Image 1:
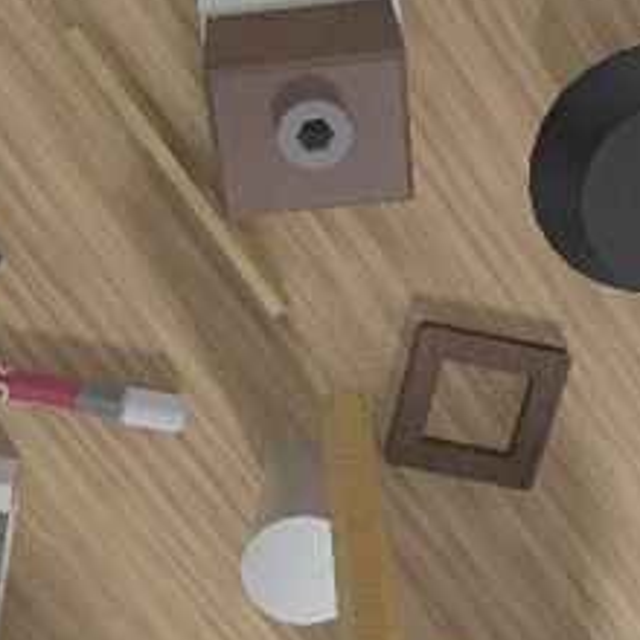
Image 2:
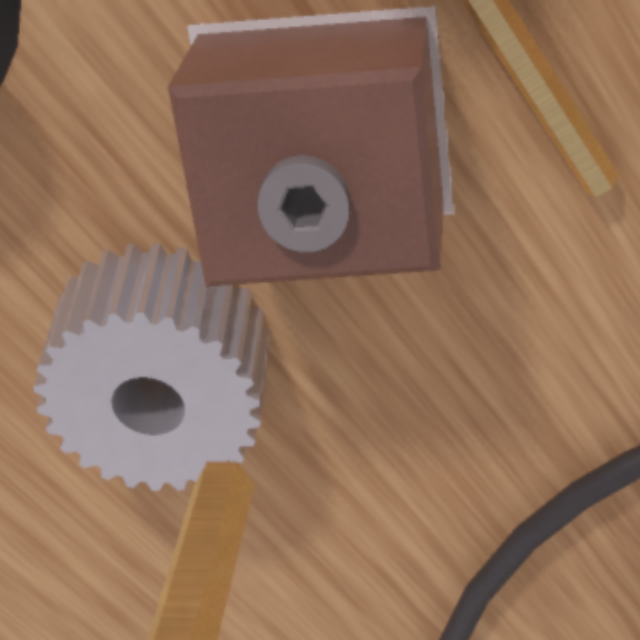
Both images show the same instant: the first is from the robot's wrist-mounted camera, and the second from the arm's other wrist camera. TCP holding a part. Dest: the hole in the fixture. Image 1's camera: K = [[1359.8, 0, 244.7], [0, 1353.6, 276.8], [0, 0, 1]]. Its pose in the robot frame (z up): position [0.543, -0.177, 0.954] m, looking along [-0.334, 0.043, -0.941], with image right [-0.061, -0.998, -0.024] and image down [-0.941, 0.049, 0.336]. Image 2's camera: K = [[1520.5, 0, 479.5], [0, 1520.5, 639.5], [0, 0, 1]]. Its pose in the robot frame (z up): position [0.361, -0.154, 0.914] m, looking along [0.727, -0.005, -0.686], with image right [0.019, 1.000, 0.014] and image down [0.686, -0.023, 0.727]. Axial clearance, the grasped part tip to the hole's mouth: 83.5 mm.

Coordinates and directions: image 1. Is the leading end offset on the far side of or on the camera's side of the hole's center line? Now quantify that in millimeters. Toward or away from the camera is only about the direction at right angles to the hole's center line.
far side, 0.6 mm
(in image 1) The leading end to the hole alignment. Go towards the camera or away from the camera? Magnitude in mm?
towards, 0.6 mm
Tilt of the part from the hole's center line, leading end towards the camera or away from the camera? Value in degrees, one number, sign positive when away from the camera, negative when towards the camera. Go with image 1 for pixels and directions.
0
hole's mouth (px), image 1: [314, 135]
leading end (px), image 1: [344, 400]
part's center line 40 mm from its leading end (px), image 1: [367, 618]
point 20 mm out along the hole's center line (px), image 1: [319, 183]
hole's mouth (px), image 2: [303, 208]
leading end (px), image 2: [225, 482]
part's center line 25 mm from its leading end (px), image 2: [188, 617]
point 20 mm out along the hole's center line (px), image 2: [289, 259]
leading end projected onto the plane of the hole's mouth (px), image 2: [300, 204]
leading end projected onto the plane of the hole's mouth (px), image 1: [317, 138]
